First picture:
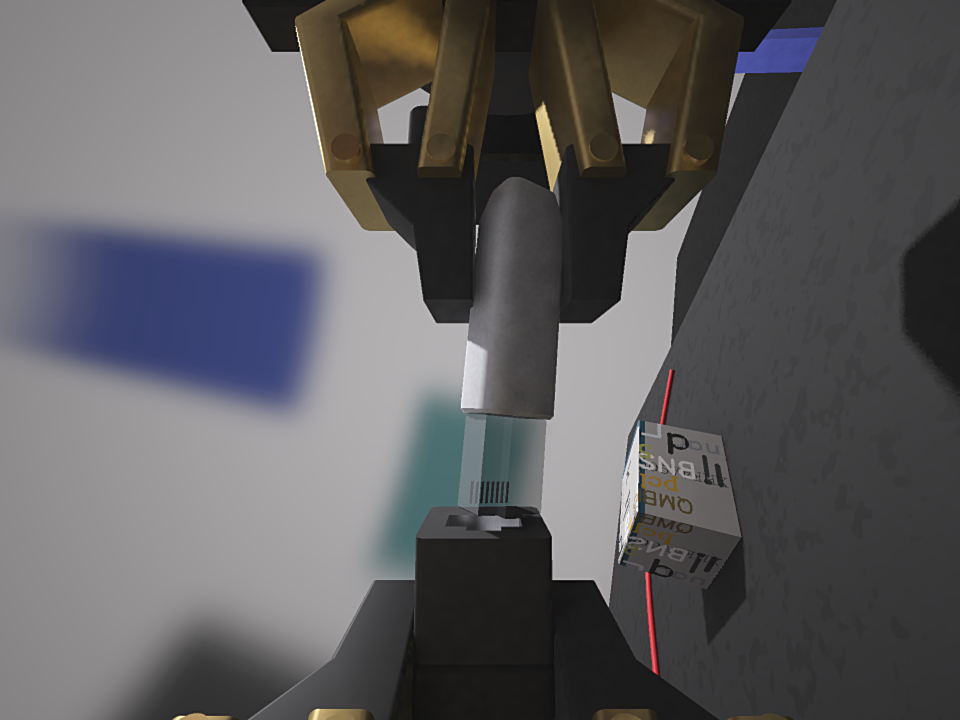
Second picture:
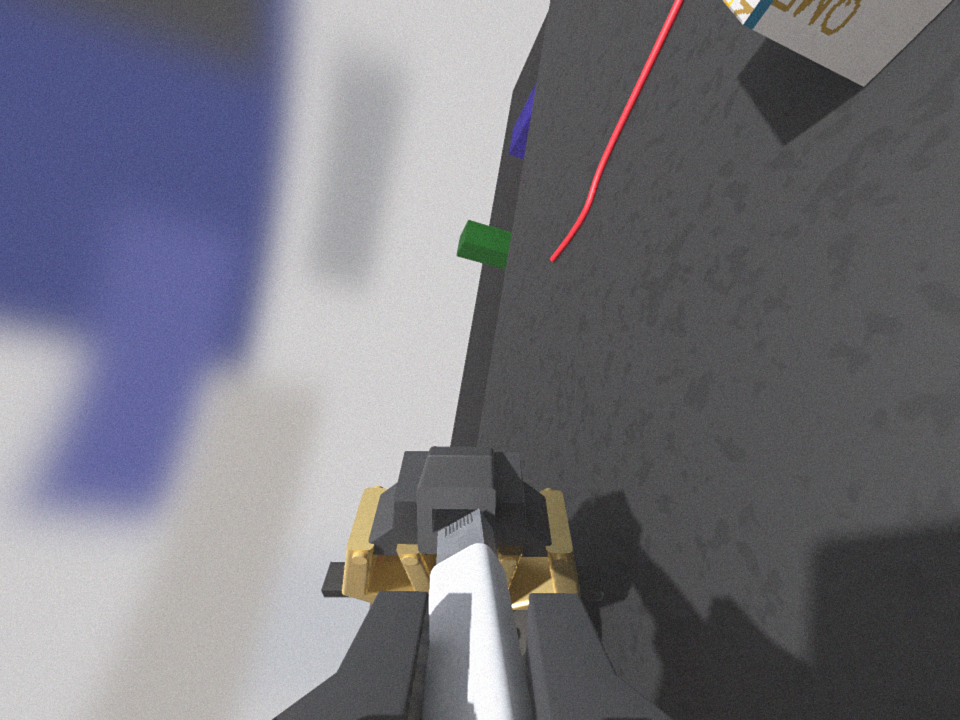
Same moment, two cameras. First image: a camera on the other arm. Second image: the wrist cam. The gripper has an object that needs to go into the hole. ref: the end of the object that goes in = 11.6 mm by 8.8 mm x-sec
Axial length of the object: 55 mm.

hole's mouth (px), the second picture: (456, 521)
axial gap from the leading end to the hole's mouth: 1.7 mm
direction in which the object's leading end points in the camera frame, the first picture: [-0.09, 0.98, -0.17]
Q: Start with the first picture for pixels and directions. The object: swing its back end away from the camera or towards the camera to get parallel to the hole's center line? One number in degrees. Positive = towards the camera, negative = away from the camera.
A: 2
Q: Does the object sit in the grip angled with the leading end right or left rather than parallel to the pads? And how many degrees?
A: 5 degrees left
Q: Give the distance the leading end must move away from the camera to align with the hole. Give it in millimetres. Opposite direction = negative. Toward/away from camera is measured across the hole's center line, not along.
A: 1.1
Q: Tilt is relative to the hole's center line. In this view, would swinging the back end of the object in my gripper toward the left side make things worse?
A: No
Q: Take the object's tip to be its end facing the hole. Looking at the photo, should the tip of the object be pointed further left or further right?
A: It should be pointed further right.
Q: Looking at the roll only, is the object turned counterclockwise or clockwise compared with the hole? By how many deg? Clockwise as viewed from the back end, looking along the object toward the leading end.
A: 30 degrees counterclockwise
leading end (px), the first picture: (499, 510)
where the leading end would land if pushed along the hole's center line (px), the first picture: (499, 522)
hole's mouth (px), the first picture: (483, 520)
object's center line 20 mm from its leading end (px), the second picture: (469, 591)
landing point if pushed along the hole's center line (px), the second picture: (465, 525)
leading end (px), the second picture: (465, 529)
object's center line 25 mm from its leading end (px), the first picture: (511, 356)
